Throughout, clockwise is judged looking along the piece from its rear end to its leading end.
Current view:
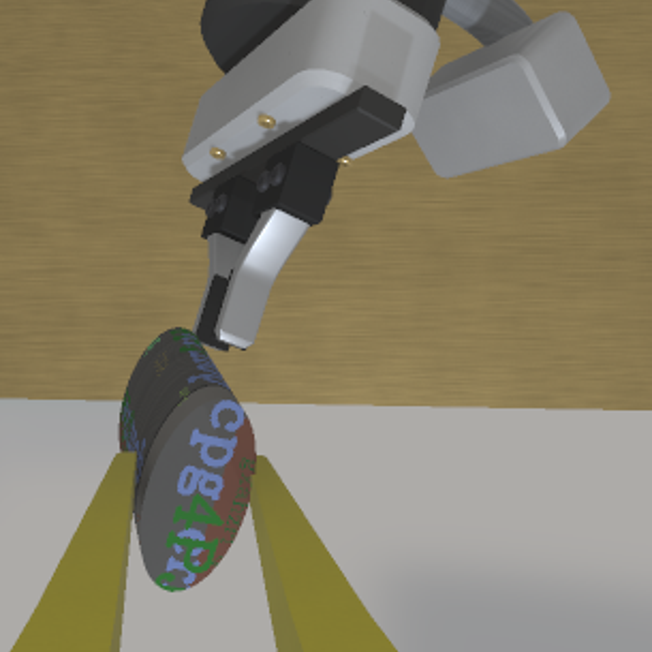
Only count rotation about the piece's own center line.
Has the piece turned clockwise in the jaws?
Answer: Yes
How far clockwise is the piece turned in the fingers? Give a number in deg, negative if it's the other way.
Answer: 14
